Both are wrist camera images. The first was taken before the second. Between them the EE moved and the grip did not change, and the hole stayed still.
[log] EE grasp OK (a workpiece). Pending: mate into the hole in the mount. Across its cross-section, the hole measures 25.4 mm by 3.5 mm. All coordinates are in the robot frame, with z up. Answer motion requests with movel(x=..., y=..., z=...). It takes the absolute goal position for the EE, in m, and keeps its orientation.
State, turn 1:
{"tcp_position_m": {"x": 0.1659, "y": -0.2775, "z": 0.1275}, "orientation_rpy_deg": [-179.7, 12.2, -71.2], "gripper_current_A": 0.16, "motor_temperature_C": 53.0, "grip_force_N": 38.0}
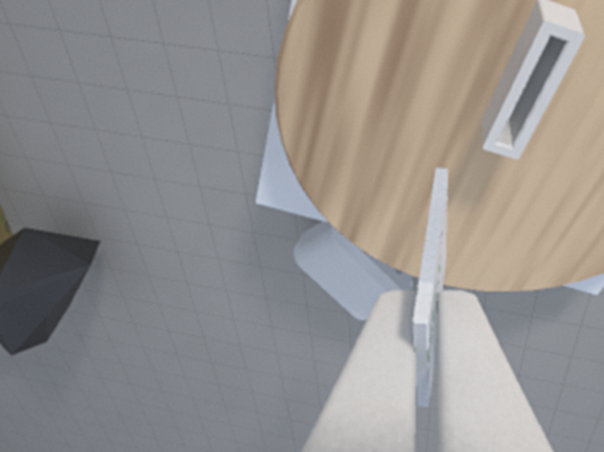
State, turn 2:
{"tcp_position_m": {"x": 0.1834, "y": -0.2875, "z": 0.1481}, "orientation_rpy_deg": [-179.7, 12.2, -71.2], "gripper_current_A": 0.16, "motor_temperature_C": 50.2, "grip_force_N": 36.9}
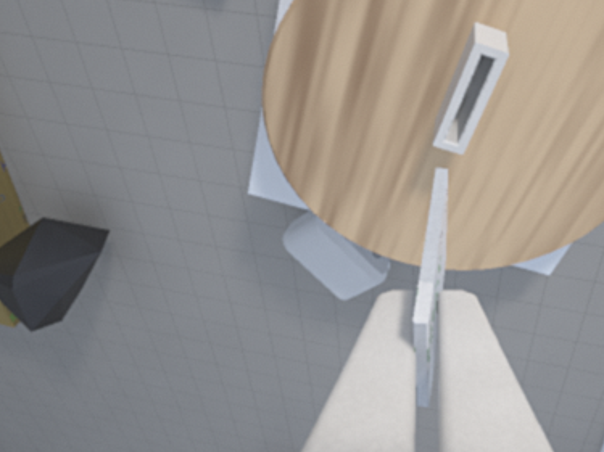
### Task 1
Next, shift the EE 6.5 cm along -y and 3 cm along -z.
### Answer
movel(x=0.1834, y=-0.3525, z=0.1181)

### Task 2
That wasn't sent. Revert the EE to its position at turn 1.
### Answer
movel(x=0.1659, y=-0.2775, z=0.1275)
